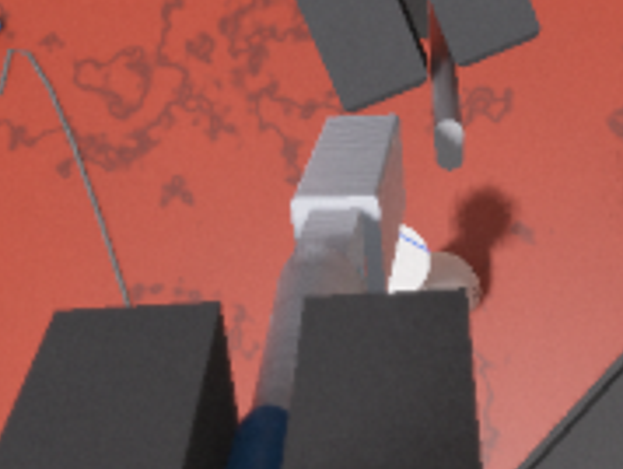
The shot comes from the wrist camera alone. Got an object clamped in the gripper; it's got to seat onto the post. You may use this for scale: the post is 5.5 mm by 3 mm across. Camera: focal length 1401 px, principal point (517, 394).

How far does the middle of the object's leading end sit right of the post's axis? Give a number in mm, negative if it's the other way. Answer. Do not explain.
-8
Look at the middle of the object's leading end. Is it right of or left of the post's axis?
Left
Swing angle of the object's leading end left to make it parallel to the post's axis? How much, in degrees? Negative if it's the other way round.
4
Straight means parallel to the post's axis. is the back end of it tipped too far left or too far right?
left
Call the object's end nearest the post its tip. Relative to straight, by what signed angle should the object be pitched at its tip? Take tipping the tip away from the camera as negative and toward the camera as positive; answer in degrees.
+3°
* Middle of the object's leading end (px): (366, 162)
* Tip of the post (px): (449, 145)
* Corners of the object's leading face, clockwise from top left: (325, 115), (399, 113), (406, 207), (335, 209)
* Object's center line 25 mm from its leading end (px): (338, 255)
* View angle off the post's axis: 21 degrees
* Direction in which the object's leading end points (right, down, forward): [0.00, -0.46, 0.89]
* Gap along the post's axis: 5 mm
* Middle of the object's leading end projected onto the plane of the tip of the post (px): (368, 144)
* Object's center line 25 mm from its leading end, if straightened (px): (360, 270)
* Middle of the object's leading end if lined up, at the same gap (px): (450, 163)
